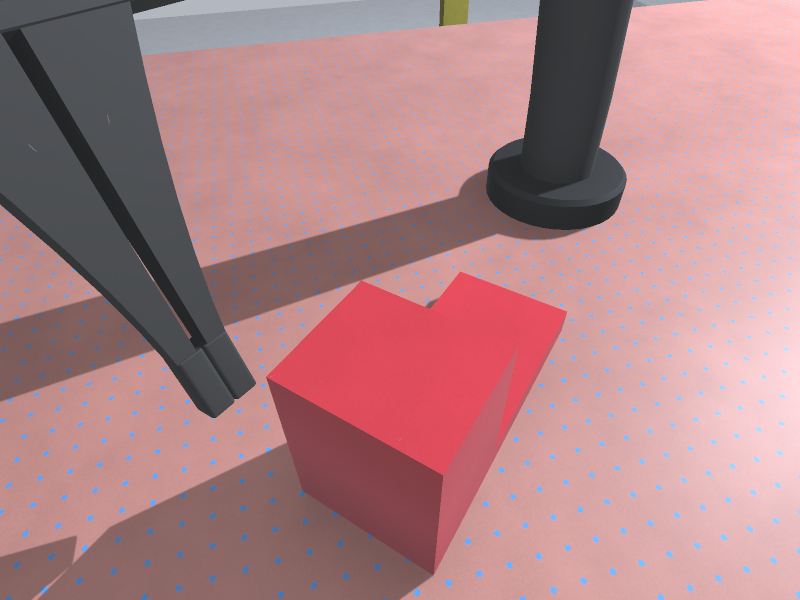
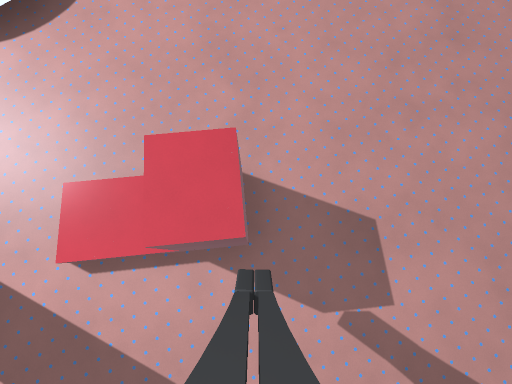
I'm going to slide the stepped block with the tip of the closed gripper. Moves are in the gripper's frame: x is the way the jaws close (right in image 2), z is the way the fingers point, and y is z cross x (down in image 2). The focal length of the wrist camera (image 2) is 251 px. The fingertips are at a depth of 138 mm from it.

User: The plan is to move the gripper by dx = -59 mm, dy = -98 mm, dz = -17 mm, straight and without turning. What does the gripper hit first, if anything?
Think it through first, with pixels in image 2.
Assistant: Path of the gripper's tip: (254, 279) to (121, 82)
Height above the table: 50 mm to 102 mm
After 19 mm, a finger hits the stepped block at (221, 241).
Answer: The stepped block

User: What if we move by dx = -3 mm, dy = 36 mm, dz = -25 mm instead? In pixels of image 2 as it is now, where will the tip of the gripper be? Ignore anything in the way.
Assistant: (246, 378)

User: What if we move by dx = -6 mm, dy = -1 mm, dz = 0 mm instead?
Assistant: (242, 278)
